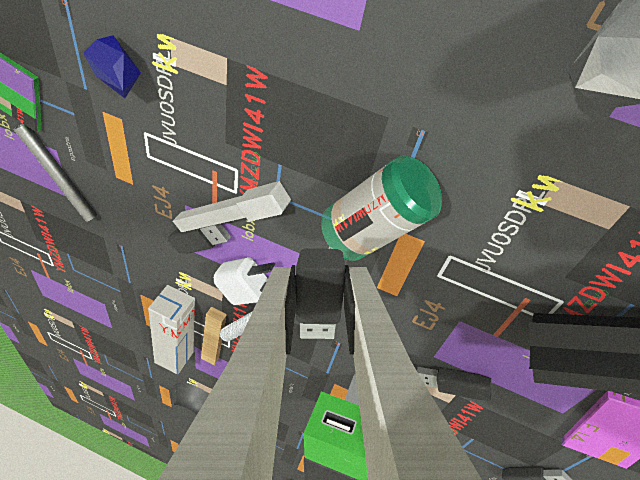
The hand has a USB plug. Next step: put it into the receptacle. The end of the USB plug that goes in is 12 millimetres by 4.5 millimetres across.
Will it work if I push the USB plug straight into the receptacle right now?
No. Swing the USB plug's tail end 2° left, pivoting on its tip. Turn it 22° clockwise, as seen from its tail end. Move the USB plug 9 mm right and 12 mm to the near side. Then push it straight in.
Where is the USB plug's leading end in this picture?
(317, 333)
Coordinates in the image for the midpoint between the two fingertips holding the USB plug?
(320, 286)
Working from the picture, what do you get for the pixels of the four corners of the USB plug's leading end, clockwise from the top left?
(300, 327), (333, 328), (334, 339), (299, 338)
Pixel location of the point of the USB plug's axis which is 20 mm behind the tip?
(319, 299)
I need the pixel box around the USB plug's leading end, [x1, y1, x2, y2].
[299, 327, 334, 339]
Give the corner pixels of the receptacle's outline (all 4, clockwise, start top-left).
(326, 411), (355, 422), (351, 433), (322, 421)
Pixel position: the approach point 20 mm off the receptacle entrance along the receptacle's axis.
(340, 398)
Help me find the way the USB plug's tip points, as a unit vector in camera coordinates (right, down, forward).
[-0.04, 0.69, 0.72]
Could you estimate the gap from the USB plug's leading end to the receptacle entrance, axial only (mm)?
44
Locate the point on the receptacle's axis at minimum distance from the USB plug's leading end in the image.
(342, 364)
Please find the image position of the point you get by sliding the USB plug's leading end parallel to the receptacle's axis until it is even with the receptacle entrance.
(317, 393)
